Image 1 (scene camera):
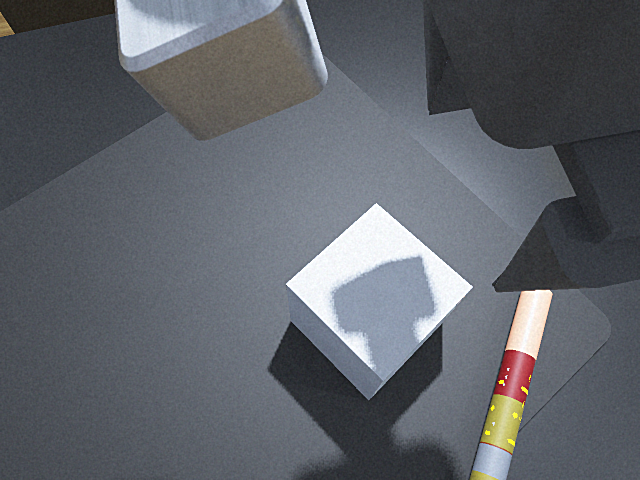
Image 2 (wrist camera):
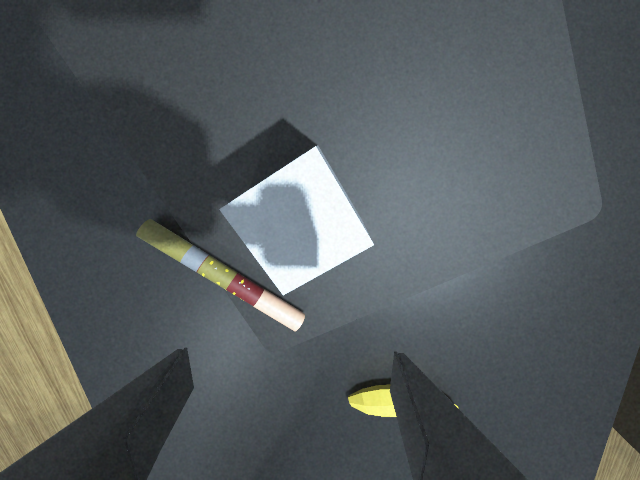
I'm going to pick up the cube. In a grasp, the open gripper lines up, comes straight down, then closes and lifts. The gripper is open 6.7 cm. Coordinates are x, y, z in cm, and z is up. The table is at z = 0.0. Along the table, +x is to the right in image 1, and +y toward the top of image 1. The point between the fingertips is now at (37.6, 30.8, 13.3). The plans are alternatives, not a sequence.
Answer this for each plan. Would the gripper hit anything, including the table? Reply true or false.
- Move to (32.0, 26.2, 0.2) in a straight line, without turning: true
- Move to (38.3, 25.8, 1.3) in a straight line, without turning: true
